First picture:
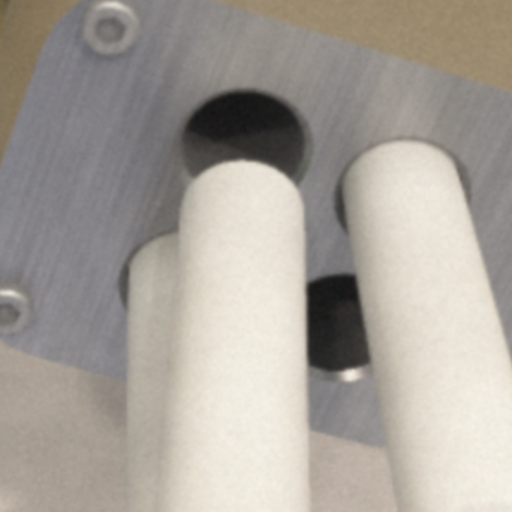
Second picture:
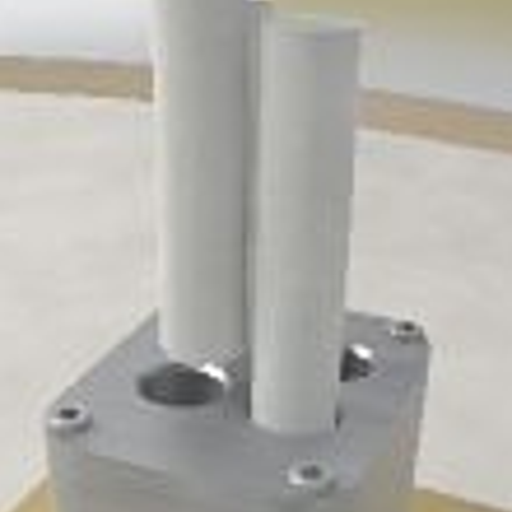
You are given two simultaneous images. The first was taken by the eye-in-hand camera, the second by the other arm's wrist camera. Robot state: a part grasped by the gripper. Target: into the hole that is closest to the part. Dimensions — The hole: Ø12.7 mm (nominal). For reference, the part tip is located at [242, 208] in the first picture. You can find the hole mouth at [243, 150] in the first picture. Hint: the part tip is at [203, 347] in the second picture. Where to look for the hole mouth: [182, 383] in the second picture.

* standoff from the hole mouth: 6.4 mm
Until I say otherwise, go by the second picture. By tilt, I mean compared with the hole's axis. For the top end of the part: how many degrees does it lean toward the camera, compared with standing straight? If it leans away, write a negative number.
+4°
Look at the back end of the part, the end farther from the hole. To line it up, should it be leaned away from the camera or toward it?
Away
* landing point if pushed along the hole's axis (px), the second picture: [202, 385]
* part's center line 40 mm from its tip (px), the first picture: [233, 468]
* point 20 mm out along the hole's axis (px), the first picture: [253, 258]
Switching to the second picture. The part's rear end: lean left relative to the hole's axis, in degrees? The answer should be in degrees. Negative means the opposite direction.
0
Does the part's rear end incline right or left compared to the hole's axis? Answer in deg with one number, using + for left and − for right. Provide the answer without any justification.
0
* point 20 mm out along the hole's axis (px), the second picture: [181, 258]
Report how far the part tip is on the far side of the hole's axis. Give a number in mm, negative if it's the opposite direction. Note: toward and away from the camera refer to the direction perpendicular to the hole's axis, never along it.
-0.6
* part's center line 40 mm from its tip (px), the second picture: [201, 79]
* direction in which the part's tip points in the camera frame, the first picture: [0.04, -0.49, 0.87]
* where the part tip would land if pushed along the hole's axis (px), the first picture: [239, 175]
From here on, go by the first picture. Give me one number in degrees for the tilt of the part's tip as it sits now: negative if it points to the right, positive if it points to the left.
-4°
